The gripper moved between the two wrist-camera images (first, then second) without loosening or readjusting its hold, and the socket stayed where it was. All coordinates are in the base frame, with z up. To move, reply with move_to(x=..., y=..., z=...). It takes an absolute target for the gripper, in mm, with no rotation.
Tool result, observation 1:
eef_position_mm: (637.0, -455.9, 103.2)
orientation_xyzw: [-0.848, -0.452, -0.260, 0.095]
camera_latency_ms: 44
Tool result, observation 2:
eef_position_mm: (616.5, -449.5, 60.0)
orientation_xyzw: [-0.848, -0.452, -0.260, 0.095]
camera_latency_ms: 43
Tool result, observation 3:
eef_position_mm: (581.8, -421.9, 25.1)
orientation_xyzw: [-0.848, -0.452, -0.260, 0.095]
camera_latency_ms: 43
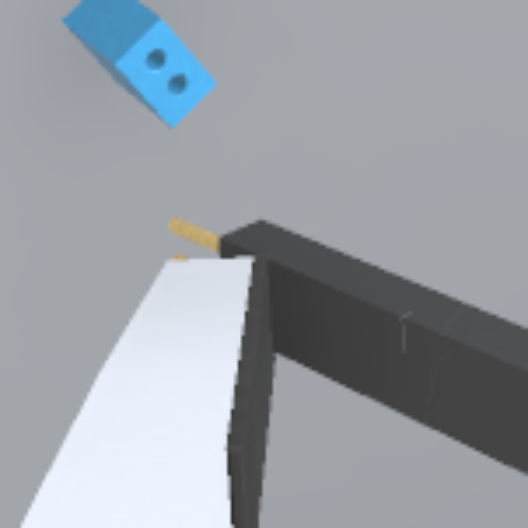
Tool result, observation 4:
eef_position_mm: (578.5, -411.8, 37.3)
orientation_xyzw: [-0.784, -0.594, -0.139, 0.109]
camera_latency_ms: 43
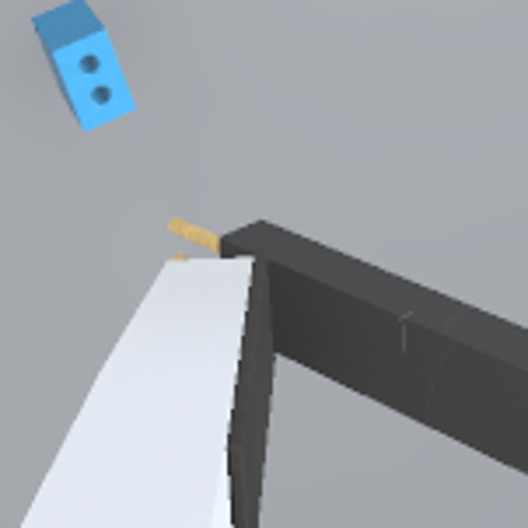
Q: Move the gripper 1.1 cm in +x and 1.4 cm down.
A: move_to(x=589.5, y=-411.8, z=23.3)
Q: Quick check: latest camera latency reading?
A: 43 ms
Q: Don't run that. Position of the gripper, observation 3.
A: (581.8, -421.9, 25.1)
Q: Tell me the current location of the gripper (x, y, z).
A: (578.5, -411.8, 37.3)
